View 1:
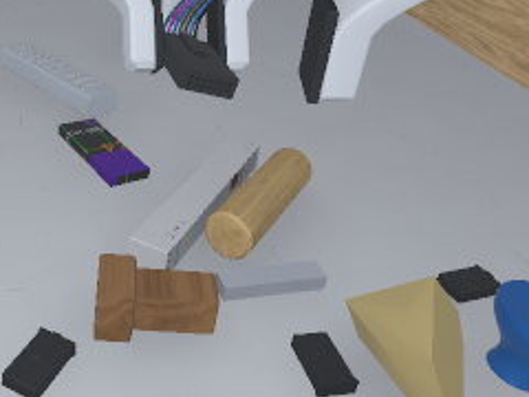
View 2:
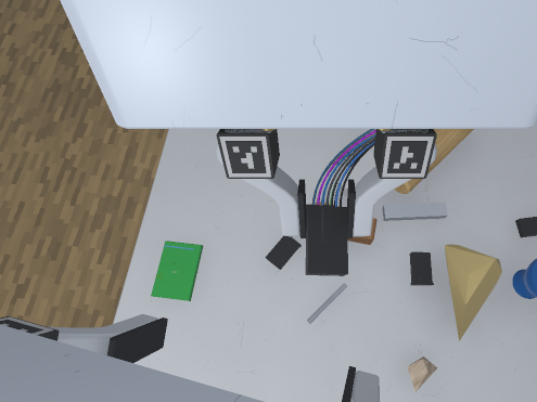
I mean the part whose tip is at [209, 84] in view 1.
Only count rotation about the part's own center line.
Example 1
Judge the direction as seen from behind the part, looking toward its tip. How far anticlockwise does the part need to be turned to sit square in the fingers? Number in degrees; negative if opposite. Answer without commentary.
-12
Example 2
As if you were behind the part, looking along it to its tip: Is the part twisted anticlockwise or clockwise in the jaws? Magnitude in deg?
12° anticlockwise
